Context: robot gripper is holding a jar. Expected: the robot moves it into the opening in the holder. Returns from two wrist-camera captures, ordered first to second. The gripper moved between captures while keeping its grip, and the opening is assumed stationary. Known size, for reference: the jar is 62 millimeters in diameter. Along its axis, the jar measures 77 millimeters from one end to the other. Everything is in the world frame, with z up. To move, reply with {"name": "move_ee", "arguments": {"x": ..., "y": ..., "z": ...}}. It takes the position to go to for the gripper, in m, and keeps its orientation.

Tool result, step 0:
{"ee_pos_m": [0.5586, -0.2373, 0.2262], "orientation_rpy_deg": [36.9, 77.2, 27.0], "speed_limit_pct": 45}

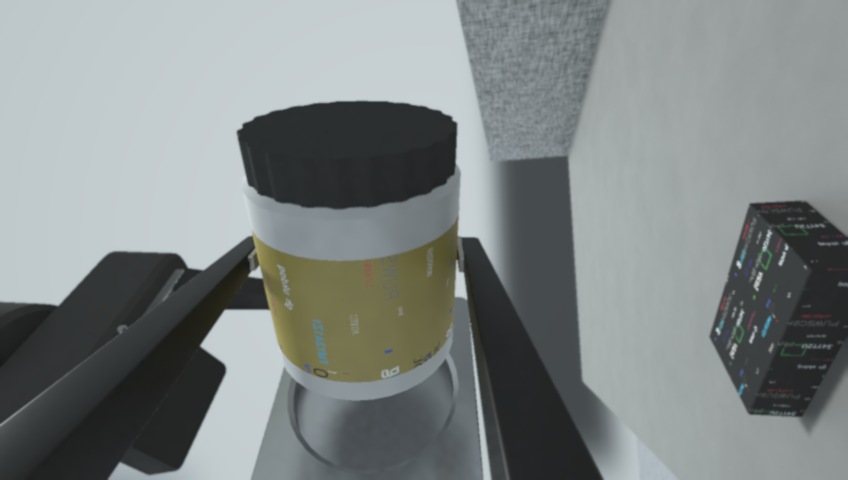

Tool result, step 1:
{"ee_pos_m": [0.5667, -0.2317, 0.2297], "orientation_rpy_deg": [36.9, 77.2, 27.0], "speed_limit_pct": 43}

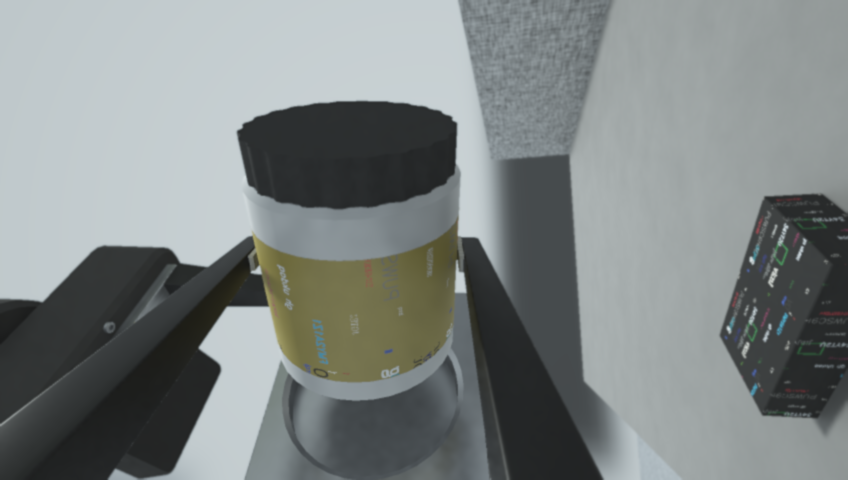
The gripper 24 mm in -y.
{"name": "move_ee", "arguments": {"x": 0.5667, "y": -0.2557, "z": 0.2297}}
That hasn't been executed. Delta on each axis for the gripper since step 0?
[0.0081, 0.0056, 0.0035]
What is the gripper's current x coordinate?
0.5667 m
